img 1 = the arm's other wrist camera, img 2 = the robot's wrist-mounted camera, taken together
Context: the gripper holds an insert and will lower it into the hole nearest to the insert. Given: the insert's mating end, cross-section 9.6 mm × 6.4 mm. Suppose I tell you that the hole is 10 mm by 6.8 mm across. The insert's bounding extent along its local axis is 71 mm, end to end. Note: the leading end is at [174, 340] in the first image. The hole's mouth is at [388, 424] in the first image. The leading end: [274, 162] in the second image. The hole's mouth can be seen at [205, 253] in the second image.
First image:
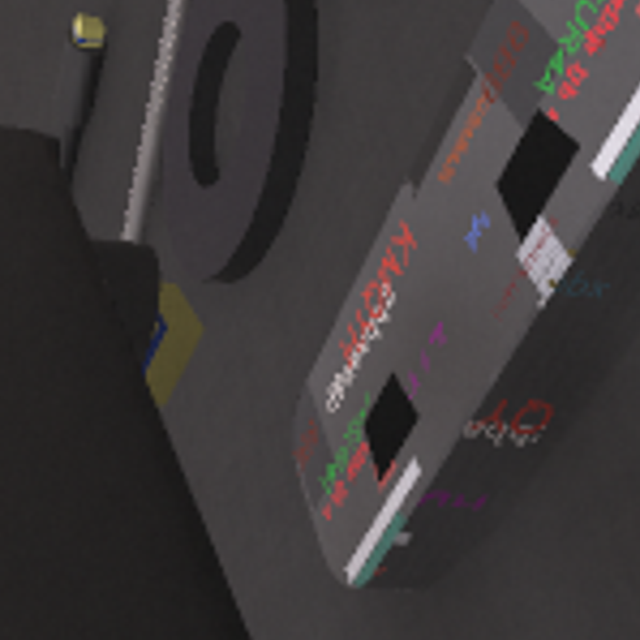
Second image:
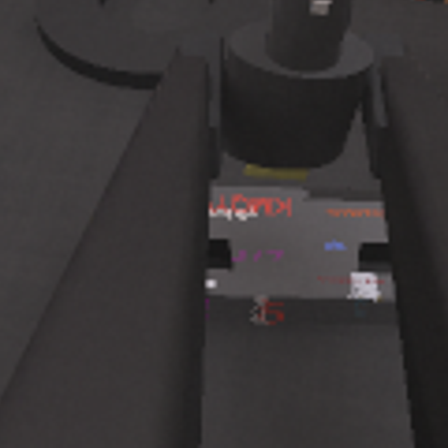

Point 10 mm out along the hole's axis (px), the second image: [206, 214]

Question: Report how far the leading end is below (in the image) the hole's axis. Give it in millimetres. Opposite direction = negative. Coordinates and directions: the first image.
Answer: -6

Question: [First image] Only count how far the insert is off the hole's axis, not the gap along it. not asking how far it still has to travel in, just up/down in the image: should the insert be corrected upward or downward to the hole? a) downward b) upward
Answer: a
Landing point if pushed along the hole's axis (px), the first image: [439, 366]
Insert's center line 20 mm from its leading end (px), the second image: [294, 79]
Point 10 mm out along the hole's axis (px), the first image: [292, 416]
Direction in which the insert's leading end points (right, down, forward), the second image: [-0.12, 0.66, 0.74]

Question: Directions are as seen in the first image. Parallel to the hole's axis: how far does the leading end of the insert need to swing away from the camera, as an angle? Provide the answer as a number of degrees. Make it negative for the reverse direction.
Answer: -9.8

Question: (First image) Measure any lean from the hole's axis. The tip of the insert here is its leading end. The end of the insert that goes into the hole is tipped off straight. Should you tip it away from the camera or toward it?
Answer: toward
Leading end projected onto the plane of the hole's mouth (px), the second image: [266, 265]

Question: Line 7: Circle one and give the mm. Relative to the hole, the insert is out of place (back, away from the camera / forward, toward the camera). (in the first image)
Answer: Forward, toward the camera, 9 mm

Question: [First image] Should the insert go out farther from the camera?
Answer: Yes

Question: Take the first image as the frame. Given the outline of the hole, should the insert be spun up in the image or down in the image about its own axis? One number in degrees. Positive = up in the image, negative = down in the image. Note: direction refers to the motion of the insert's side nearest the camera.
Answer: 0.0

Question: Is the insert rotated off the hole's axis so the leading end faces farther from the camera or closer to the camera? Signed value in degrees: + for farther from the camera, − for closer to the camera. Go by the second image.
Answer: 9.0

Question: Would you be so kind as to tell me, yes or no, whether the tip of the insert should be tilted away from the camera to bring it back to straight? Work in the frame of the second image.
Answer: No

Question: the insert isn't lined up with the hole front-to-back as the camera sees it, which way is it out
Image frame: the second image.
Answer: forward, toward the camera

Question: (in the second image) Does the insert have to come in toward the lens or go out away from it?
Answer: out
